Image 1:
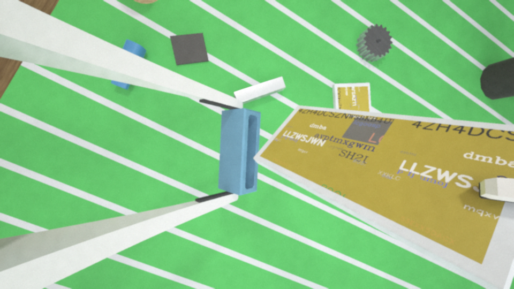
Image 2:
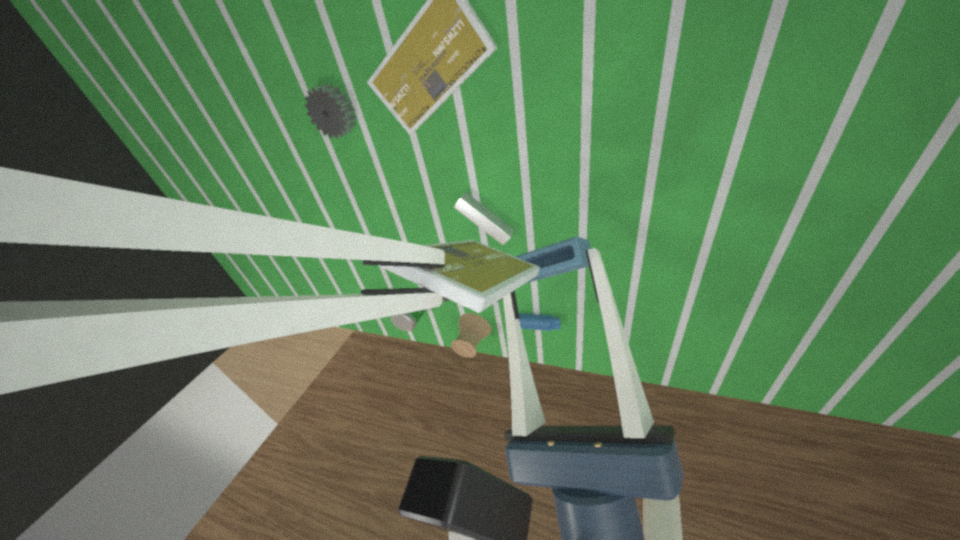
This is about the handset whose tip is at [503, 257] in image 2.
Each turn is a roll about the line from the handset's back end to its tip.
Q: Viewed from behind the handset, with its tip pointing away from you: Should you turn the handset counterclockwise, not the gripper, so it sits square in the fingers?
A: Yes
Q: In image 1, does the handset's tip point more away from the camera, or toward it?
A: Away
